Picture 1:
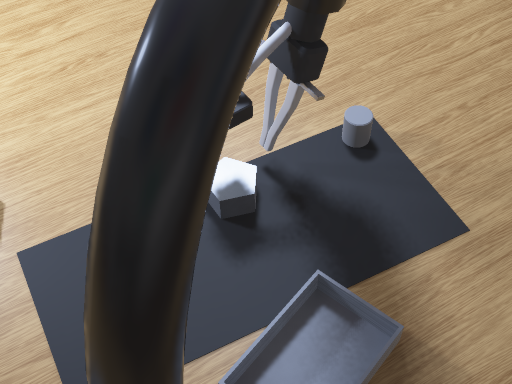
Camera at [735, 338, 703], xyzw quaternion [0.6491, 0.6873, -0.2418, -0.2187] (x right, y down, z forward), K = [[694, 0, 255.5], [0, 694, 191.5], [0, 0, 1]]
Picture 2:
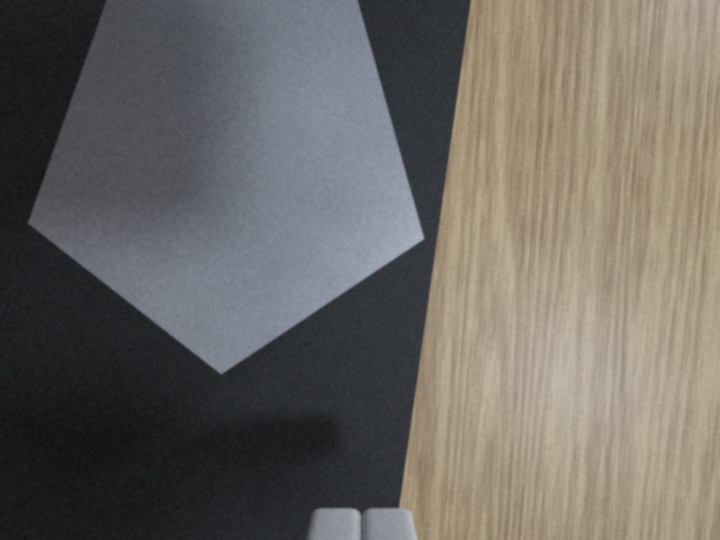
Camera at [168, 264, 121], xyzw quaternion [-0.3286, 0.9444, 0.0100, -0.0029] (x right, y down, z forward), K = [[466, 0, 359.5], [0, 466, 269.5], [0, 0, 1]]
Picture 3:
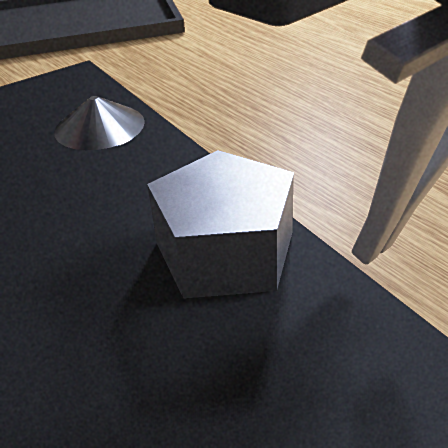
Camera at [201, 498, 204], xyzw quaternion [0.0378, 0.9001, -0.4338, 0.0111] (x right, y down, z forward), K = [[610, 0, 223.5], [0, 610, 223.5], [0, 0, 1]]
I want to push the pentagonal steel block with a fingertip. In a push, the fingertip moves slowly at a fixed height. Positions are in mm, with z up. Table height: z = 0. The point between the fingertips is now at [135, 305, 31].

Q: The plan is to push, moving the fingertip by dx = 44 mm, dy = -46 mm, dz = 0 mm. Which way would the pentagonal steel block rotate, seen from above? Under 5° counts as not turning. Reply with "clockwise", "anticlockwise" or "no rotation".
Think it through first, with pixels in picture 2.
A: The push goes from [361, 527] to [331, 200].
In picture 2, it goes mostly up.
The center of mass is at [252, 183]. Projected to the push's height, it's at [238, 173].
The push's line passes right of the center of mass.
Pushing up, right of the center of mass, turns it counterclockwise.
Answer: anticlockwise

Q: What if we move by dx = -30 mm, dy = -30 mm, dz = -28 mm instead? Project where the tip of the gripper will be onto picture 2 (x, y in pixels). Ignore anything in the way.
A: [526, 447]
